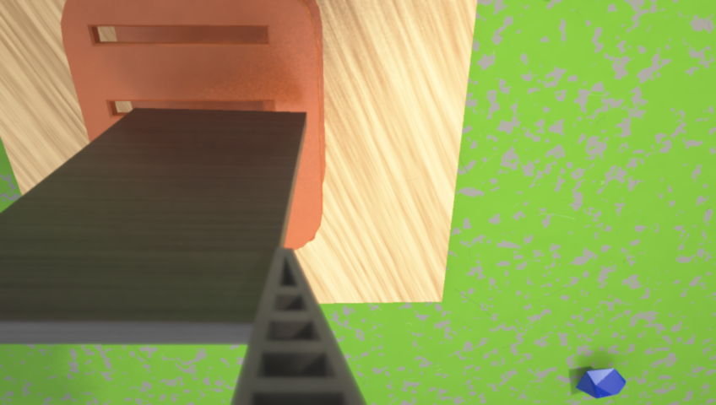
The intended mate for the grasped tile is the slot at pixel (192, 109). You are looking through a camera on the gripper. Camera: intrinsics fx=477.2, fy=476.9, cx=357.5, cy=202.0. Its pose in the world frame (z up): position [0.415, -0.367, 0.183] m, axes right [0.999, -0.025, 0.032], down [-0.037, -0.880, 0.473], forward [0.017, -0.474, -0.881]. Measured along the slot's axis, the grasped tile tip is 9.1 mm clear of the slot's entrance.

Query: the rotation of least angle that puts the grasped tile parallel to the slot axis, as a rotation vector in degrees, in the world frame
[0, 0, 0]
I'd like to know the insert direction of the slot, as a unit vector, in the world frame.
[0.00, 0.00, -1.00]
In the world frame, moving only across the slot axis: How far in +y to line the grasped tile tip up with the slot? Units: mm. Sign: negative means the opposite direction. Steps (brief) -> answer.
Move right ≈ -11.0 mm, along [1.00, -0.02, 0.00]
Move down in the image ≈ 0.6 mm, along [-0.02, -1.00, 0.00]
y: -11.0 × -0.02 + 0.6 × -1.0 = -0.4 mm
So: -0.4
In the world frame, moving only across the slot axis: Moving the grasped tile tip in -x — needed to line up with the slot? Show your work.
Move right ≈ -11.0 mm, along [1.00, -0.02, 0.00]
Move down in the image ≈ 0.6 mm, along [-0.02, -1.00, 0.00]
x: -11.0 × 1.0 + 0.6 × -0.02 = -11.0 mm
So: yes
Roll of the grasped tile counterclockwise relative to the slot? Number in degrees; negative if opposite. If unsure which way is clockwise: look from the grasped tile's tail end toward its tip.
-2
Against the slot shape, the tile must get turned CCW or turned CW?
CCW
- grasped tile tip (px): (222, 116)
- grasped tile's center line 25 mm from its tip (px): (199, 149)
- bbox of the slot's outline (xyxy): [108, 101, 273, 116]
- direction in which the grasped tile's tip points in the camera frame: [-0.03, -0.47, 0.88]
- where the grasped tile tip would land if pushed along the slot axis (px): (228, 106)
